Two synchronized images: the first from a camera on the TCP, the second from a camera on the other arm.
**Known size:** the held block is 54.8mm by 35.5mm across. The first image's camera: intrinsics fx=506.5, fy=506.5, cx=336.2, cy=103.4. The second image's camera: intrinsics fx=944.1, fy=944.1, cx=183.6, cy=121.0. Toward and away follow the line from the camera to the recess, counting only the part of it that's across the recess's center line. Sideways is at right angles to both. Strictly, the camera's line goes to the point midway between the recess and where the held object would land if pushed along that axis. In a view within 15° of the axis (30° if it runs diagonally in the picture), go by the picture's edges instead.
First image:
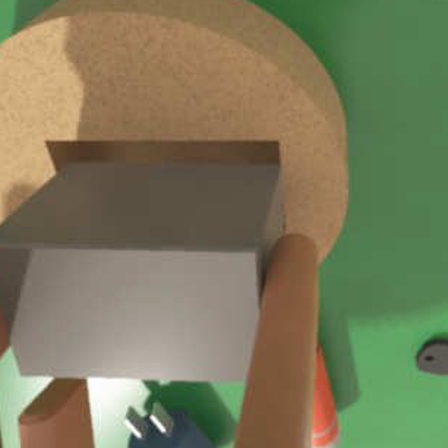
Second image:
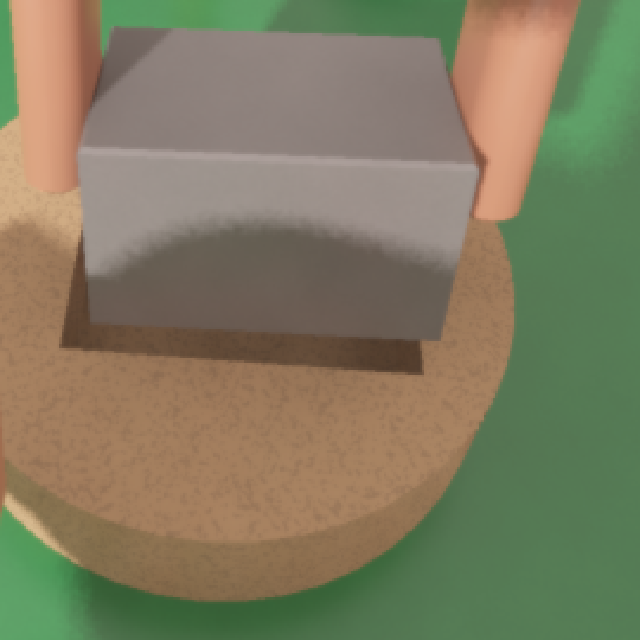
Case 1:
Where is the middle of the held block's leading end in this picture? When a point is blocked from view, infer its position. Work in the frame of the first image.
(183, 220)

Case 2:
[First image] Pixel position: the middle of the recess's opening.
(174, 200)

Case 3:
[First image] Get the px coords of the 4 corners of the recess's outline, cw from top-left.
(44, 140), (279, 140), (287, 252), (85, 251)

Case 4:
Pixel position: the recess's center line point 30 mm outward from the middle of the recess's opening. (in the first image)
(138, 292)

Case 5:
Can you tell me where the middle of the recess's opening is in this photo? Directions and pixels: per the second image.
(243, 261)

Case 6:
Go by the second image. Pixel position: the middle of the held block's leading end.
(263, 257)

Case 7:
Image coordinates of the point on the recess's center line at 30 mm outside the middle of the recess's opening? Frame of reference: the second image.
(255, 146)

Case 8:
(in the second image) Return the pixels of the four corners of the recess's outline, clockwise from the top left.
(93, 166), (401, 186), (424, 375), (58, 348)

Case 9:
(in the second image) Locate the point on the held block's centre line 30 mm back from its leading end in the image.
(272, 114)

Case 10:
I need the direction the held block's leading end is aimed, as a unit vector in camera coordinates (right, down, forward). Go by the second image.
[0.00, 0.82, 0.57]

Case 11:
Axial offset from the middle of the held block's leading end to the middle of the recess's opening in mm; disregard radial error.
5 mm

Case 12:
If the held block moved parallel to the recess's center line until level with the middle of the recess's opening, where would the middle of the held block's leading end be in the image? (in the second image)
(261, 274)

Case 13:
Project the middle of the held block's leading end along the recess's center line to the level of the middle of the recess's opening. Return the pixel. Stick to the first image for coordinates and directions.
(187, 207)

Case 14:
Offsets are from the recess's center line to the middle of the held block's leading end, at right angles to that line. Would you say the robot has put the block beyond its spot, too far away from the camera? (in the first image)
Yes

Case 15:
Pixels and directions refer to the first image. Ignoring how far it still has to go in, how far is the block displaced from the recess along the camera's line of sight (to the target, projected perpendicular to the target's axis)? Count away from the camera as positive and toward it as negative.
+1 mm

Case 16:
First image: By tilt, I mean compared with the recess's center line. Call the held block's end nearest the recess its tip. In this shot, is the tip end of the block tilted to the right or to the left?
It's tilted to the right.

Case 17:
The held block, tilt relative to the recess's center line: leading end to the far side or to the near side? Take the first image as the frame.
far side

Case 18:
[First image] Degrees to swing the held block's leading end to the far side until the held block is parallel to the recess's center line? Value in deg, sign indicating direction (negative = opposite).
-9

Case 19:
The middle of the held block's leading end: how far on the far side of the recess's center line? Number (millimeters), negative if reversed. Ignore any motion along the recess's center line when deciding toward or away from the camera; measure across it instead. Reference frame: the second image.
-2
